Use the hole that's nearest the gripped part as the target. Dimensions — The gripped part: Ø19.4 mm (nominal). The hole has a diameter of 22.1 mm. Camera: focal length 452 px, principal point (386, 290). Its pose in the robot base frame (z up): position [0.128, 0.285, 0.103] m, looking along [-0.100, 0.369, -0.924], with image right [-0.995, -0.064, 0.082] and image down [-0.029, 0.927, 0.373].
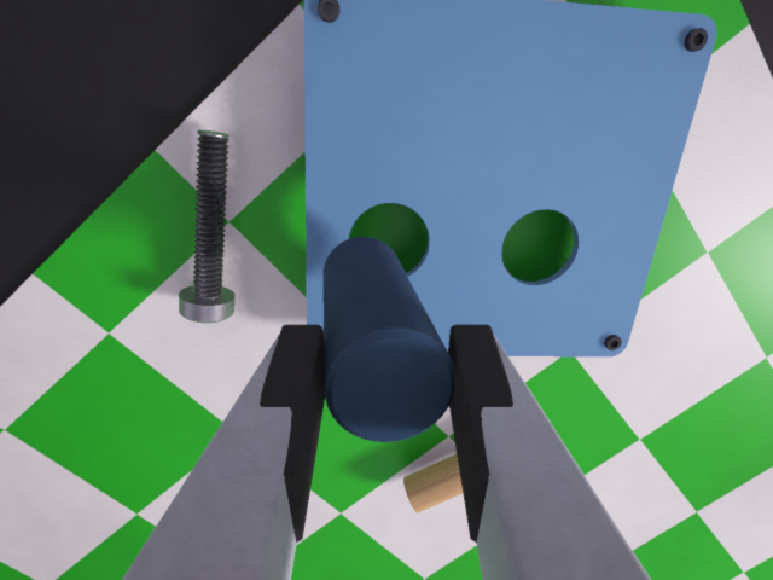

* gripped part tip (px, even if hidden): (361, 273)
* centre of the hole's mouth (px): (389, 243)
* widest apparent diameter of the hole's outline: 82 px
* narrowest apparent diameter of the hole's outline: 78 px
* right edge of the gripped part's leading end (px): (395, 265)
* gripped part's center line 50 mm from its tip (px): (390, 381)
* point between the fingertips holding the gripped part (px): (386, 354)
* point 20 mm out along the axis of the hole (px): (396, 267)
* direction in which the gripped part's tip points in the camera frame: [-0.13, -0.36, 0.92]
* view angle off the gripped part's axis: 19°
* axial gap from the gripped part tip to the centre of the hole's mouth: 1.08 cm
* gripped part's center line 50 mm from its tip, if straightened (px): (372, 387)
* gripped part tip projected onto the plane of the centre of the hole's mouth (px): (360, 259)
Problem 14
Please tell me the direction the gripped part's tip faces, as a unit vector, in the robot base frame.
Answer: [0.05, 0.02, -1.00]
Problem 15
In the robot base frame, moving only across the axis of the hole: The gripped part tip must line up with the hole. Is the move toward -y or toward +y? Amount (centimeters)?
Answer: -y, 0.49 cm
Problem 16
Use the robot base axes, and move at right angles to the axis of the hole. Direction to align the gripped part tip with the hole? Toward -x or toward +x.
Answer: -x
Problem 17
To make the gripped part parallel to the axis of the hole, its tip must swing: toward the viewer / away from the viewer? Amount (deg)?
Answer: 0°
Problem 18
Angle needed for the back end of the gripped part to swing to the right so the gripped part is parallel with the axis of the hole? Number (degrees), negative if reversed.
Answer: -3
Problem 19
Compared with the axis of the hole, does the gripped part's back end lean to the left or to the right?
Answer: right
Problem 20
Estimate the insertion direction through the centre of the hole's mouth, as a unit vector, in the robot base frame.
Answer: [0.00, 0.00, -1.00]
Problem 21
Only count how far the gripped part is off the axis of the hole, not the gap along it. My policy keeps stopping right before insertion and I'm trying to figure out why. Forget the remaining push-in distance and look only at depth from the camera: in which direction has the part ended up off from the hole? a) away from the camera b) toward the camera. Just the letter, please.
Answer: a
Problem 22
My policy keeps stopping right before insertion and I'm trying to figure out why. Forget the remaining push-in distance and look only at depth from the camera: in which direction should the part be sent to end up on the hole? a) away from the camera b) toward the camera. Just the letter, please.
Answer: b
